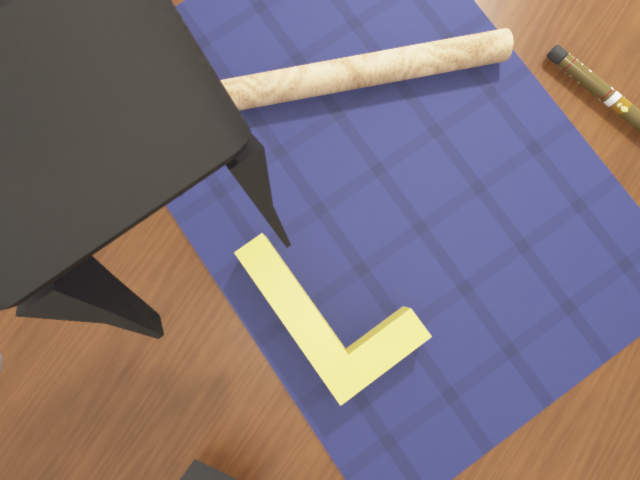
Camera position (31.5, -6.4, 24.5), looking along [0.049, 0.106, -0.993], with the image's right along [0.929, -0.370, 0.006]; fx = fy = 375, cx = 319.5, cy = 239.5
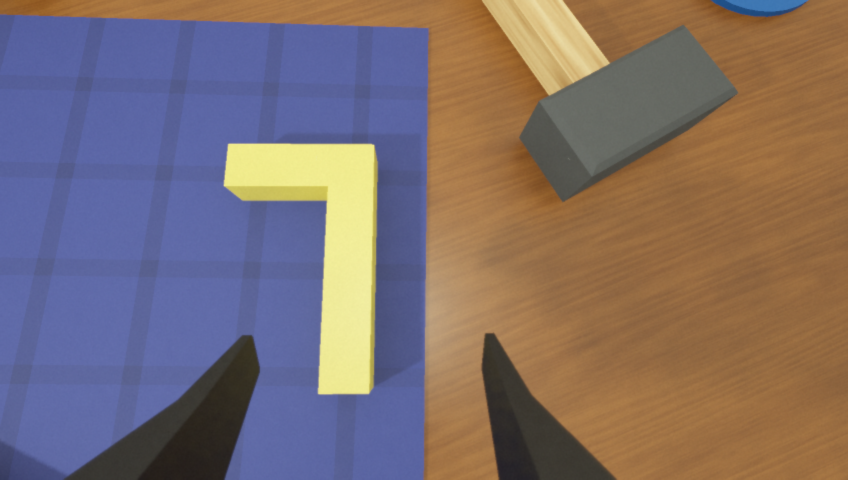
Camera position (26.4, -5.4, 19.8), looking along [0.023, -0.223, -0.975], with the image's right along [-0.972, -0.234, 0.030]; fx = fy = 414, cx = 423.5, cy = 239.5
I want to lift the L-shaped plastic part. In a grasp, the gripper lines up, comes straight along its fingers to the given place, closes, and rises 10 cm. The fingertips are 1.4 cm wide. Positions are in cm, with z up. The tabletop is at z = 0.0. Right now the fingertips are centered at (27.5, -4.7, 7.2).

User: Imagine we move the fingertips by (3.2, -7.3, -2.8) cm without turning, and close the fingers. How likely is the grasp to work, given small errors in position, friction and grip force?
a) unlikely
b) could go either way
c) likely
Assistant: a
